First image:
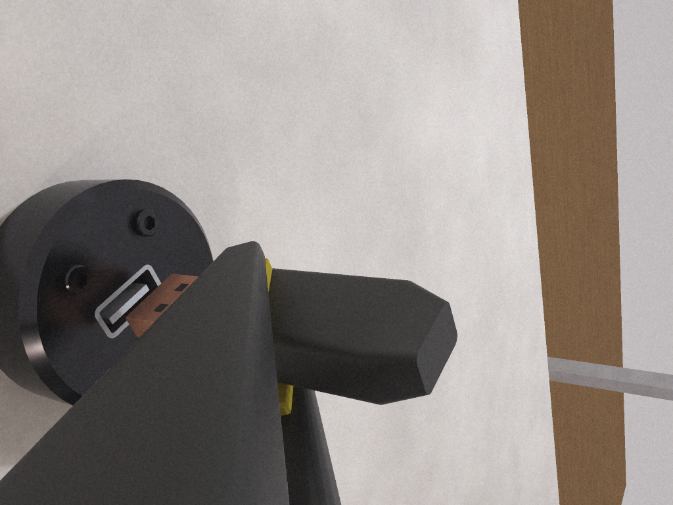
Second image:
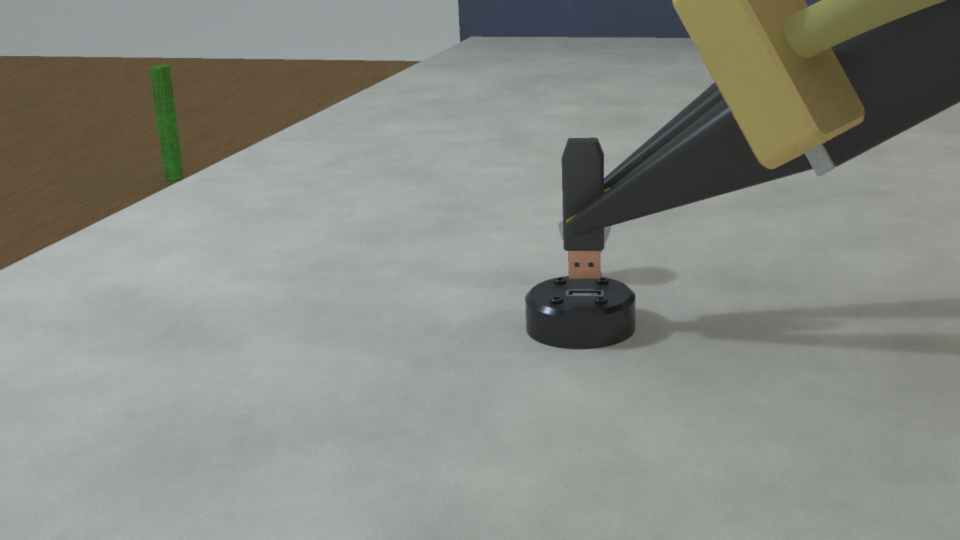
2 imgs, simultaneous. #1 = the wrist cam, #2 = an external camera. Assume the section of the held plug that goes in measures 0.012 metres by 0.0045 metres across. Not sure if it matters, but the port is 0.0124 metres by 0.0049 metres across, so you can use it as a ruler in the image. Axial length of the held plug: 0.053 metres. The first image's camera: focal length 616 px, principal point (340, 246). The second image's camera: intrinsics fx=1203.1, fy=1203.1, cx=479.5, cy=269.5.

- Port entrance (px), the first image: (130, 300)
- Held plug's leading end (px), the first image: (154, 304)
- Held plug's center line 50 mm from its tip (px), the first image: (414, 343)
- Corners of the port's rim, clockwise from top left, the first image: (98, 312), (147, 268), (159, 289), (112, 334)
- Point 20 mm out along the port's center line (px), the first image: (210, 312)
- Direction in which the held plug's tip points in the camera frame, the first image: [-0.83, -0.05, 0.55]
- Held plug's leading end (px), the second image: (584, 277)
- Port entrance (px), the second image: (584, 292)
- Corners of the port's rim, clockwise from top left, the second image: (568, 290), (601, 290), (600, 295), (568, 295)
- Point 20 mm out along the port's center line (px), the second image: (584, 243)
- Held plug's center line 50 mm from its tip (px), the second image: (582, 149)
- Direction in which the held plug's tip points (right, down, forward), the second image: [0.04, 0.94, 0.33]
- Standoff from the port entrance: 6.4 mm
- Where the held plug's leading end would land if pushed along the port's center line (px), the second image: (584, 292)
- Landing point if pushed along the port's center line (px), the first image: (130, 300)
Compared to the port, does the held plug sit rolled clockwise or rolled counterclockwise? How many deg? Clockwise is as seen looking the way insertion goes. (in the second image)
0°
